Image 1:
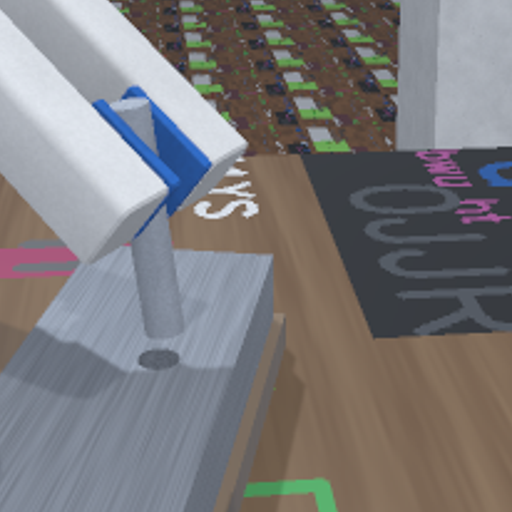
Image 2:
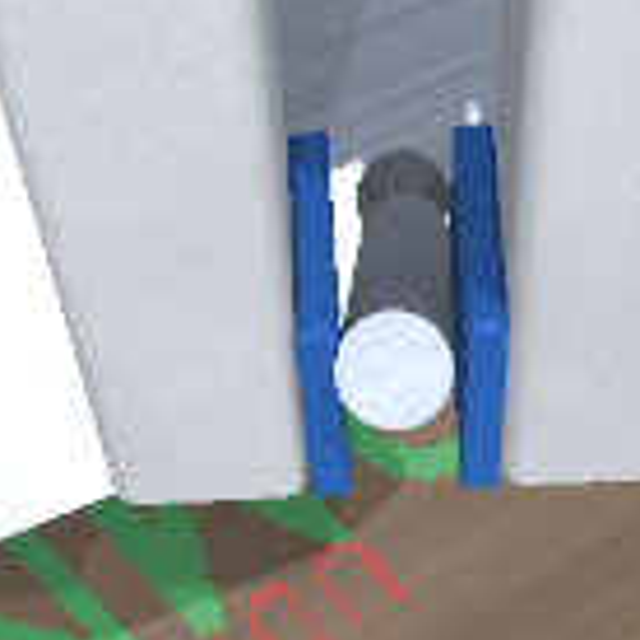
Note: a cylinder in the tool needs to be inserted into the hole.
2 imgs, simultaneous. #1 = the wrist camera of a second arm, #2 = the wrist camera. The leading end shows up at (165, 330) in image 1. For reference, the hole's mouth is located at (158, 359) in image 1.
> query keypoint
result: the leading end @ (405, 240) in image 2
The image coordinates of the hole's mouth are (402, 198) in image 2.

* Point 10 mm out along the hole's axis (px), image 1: (157, 306)
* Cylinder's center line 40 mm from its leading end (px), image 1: (129, 109)
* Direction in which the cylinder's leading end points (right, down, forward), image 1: [0.13, 0.96, 0.23]
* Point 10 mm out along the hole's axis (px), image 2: (406, 237)
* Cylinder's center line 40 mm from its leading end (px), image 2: (394, 367)
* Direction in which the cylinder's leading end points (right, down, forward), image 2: [0.01, -0.43, 0.90]
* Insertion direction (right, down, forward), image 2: [-0.04, -0.53, 0.85]
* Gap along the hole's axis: 6 mm
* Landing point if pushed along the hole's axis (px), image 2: (403, 217)
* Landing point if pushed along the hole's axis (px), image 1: (165, 361)

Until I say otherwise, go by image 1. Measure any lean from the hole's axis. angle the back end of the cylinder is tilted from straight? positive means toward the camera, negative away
-2°

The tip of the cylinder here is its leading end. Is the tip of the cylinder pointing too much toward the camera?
Yes

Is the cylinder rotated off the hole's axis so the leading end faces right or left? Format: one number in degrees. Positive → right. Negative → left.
7

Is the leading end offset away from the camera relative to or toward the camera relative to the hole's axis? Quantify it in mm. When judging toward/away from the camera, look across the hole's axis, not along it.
Toward, 1 mm

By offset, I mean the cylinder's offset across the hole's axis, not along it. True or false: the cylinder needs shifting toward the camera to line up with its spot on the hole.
False

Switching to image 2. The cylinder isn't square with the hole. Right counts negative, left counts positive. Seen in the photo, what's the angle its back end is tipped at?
2°

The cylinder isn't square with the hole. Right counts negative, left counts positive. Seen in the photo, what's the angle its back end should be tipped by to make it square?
-2°

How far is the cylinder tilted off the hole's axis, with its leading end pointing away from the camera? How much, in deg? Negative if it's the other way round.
7

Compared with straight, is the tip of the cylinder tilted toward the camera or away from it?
The tip is tilted 7° away from the camera.
